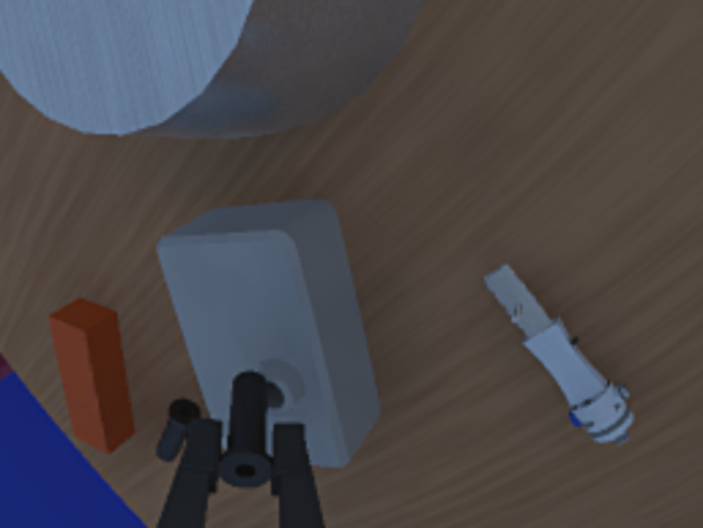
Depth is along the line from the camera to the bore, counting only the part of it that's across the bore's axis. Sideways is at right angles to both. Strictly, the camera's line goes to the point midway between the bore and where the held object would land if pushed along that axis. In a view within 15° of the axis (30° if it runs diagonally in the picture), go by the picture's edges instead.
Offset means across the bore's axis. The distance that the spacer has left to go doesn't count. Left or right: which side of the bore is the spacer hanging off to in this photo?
left

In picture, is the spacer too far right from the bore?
No

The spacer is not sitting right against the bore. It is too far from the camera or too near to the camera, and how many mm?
Too near to the camera, by 2.1 mm.

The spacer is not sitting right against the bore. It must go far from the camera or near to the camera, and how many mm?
Far from the camera, by 2.1 mm.

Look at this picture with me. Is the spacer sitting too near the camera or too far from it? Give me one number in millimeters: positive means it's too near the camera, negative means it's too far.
+2.1 mm

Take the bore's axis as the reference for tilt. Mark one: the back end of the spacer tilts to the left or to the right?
right

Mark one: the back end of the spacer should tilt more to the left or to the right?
left

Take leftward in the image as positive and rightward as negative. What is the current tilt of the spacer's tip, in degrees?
25.6°
